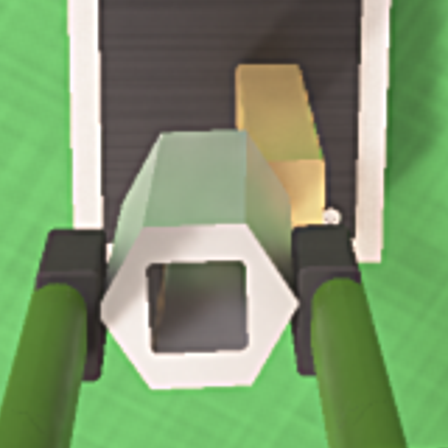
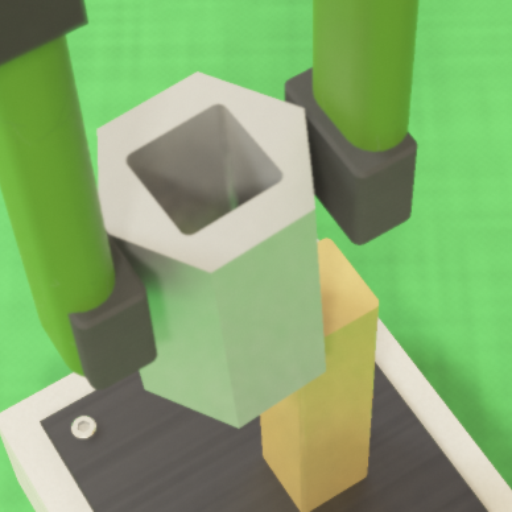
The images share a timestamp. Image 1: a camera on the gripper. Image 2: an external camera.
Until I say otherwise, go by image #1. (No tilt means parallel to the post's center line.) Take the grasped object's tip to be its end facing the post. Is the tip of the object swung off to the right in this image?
Yes.
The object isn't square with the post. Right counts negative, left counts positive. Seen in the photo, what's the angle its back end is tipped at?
2°
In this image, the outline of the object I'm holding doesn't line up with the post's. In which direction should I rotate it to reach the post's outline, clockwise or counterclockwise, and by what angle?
Clockwise, 2°.
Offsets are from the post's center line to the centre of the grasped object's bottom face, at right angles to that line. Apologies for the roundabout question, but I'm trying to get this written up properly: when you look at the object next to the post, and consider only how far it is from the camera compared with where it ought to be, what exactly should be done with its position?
Move it farther from the camera
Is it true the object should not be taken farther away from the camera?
No
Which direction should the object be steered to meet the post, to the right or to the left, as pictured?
It should be steered to the right.
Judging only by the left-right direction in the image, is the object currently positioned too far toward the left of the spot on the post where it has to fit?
Yes
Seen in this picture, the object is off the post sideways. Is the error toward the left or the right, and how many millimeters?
Toward the left, 12.7 mm
